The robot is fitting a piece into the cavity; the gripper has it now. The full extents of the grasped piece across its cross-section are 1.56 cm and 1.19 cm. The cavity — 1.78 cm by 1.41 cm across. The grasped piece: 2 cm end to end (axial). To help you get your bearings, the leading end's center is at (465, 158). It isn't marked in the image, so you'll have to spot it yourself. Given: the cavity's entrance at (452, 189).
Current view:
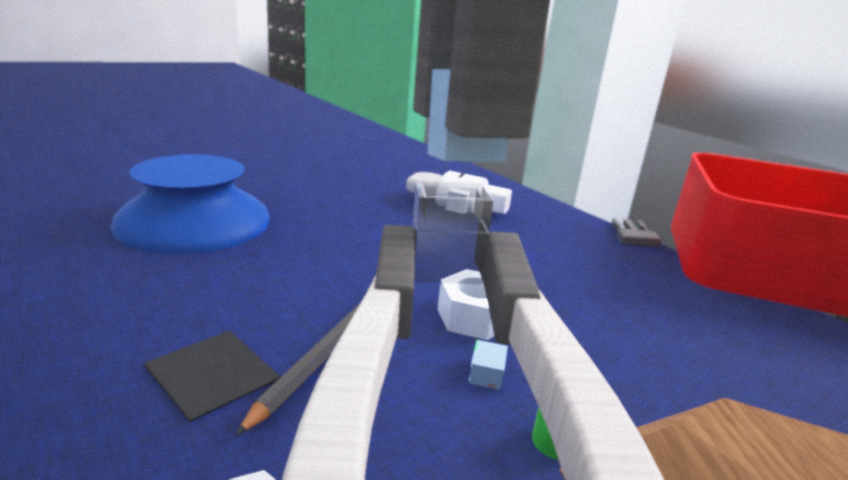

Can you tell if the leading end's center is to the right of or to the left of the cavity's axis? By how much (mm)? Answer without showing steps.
right, 2.8 mm

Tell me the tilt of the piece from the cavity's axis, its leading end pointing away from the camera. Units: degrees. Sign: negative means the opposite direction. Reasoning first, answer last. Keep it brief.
Leading end at (465, 158)
10 mm back along its center line: (469, 116)
If it were straight, that would be at (469, 116)
The difference has a component of 0.6 px further from the camera
At about 0.63 px/mm, that's 0.6 / 0.63 = 1.0 mm
Its tail end leans asin(1.0 / 10) = 6° that way, so its leading end points nearer to the camera
=> -6

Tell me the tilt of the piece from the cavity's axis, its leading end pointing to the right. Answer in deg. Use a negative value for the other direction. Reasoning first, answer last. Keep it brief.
Leading end at (465, 158)
10 mm back along its center line: (469, 116)
If it were straight, that would be at (469, 116)
The difference has a component of 0.7 px to the left
At about 4.22 px/mm, that's 0.7 / 4.22 = 0.2 mm
Its tail end leans asin(0.2 / 10) = 1° that way, so its leading end points to the right
=> 1

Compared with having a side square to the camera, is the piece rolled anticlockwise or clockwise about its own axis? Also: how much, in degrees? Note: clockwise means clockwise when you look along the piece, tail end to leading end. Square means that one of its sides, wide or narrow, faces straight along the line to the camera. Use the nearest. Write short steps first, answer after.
Across its leading end, its midline runs from (435, 157) to (494, 158)
Square to the camera, that would run from (433, 156) to (497, 160)
So it's rolled about 24° anticlockwise
=> anticlockwise, 24°

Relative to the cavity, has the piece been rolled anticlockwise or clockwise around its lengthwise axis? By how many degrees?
anticlockwise, 15°

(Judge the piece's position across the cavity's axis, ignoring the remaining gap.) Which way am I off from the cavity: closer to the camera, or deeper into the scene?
Closer to the camera.

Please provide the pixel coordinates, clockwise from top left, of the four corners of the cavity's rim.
(423, 182), (476, 184), (483, 197), (427, 194)

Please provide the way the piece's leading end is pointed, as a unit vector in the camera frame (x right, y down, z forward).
[-0.06, 0.96, 0.28]

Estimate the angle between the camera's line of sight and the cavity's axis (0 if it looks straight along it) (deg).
74°

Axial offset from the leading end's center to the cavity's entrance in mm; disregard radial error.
18.9 mm

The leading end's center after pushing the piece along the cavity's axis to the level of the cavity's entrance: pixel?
(458, 230)

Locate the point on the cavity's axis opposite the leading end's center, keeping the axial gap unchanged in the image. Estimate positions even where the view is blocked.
(458, 130)

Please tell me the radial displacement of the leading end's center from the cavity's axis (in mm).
37.6 mm
